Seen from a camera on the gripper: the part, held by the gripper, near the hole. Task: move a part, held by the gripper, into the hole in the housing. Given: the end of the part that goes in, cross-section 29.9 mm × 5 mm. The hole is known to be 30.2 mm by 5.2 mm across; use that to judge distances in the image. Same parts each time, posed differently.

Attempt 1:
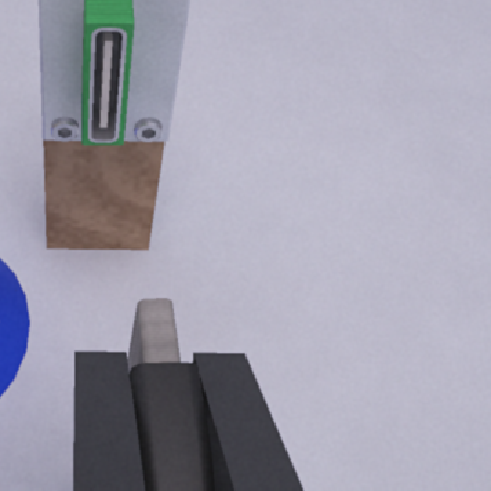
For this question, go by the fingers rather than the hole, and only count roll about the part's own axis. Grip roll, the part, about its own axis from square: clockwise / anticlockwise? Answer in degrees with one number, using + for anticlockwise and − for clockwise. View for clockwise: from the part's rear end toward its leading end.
0

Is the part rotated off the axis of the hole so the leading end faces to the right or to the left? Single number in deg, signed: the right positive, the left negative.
-2

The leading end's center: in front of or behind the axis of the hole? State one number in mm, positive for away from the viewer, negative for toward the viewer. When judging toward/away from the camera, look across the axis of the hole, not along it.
0.8

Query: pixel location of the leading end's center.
[145, 343]

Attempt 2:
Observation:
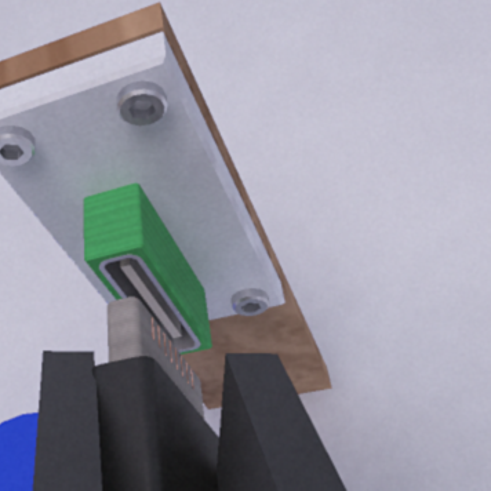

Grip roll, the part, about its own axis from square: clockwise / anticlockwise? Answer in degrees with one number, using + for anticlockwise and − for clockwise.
26

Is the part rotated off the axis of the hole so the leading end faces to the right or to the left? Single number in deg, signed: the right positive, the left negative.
0

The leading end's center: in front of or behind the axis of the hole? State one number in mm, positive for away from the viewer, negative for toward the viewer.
-0.1

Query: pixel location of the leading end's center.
[156, 344]

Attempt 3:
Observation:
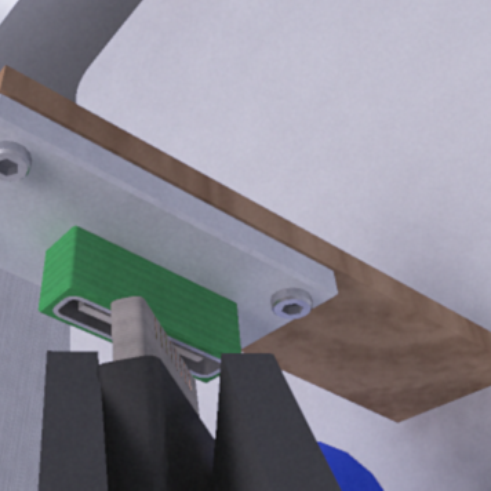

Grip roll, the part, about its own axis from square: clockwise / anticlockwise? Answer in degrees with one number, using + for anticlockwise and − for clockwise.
23

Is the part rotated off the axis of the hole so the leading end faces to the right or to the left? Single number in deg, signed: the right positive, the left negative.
-4

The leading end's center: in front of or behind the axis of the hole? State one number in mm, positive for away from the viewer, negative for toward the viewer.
-2.7

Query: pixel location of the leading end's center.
[156, 344]
